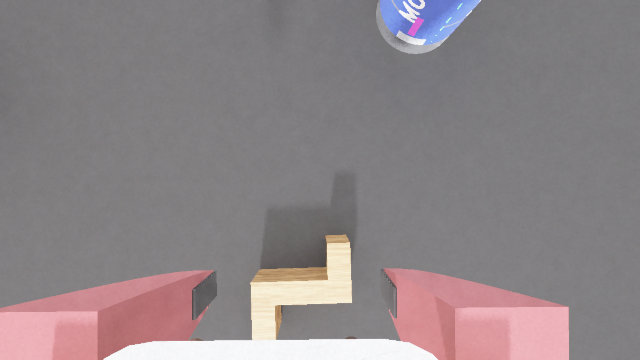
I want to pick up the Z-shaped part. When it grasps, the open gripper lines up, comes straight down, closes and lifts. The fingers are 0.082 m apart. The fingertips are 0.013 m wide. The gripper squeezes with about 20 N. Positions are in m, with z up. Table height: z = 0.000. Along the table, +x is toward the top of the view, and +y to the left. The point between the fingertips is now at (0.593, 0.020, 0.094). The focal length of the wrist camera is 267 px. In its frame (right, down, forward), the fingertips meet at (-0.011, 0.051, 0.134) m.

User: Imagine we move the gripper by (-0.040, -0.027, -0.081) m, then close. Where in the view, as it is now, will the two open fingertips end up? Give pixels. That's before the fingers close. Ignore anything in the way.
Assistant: (288, 295) and (390, 294)

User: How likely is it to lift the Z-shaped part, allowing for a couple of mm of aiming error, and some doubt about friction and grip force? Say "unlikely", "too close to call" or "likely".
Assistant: unlikely
